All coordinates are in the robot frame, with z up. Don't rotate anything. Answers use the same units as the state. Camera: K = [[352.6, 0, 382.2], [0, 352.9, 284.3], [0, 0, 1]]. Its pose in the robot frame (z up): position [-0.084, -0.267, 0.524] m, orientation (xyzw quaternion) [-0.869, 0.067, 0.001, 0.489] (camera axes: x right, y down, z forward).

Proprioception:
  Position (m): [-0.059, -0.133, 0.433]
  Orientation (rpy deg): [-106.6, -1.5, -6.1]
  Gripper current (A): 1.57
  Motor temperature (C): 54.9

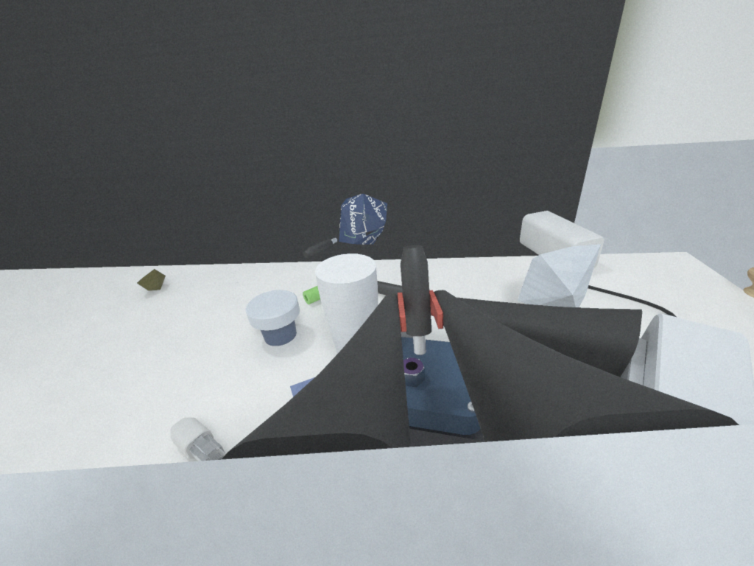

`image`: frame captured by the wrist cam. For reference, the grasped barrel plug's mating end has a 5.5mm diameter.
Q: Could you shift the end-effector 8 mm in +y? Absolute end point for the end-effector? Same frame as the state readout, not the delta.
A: [-0.059, -0.125, 0.433]
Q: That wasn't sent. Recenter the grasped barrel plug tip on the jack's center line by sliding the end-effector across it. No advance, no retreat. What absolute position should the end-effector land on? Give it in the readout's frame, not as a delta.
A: [-0.062, -0.124, 0.433]
